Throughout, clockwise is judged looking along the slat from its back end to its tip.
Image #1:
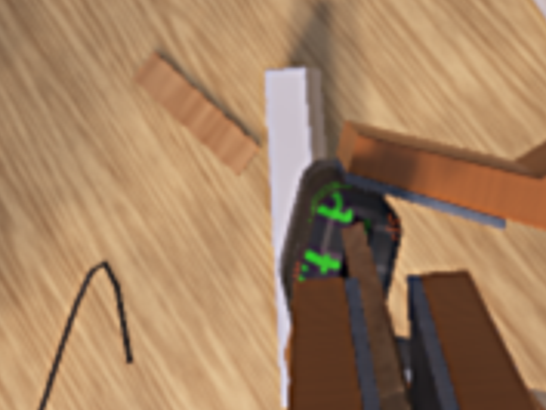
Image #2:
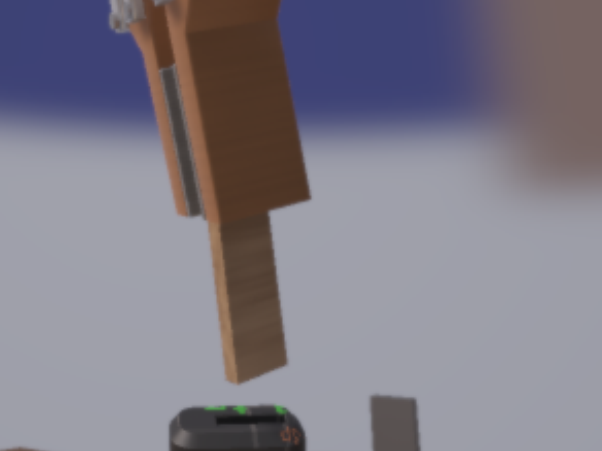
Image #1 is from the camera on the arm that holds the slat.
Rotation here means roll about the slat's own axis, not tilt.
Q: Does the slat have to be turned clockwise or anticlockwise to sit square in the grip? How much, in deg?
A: Clockwise, 16°
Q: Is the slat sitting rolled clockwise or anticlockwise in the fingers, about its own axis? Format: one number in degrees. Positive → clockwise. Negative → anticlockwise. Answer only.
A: -16
